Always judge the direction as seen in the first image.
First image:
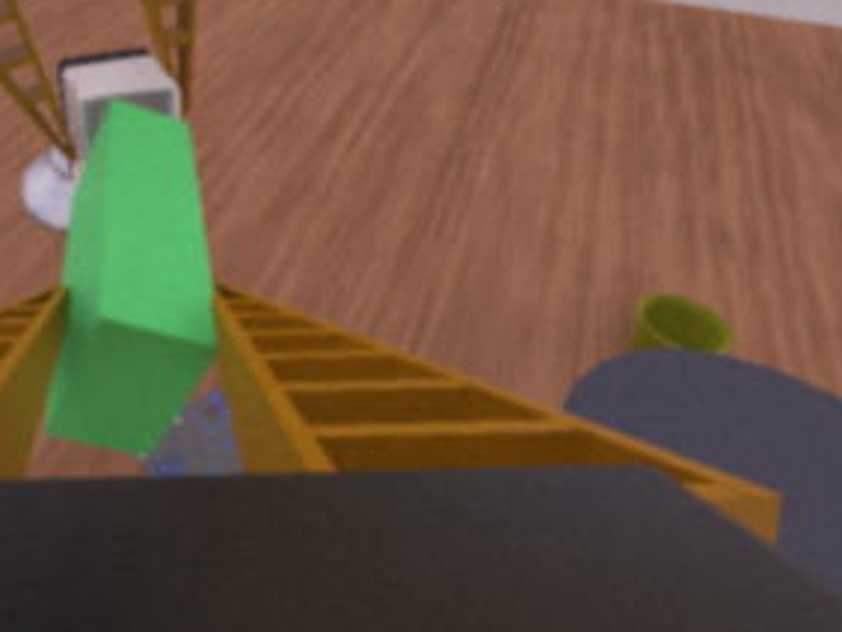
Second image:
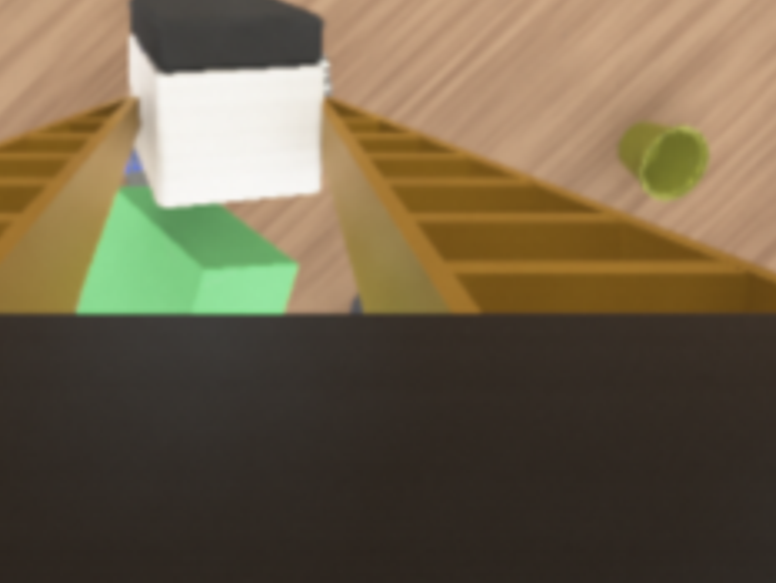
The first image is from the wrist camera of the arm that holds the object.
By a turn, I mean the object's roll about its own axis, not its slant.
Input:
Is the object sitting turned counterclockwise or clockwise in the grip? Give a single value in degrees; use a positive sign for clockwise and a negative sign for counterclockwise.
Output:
22

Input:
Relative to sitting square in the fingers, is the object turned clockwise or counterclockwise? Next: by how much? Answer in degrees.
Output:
22 degrees clockwise

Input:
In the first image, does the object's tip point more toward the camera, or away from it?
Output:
away
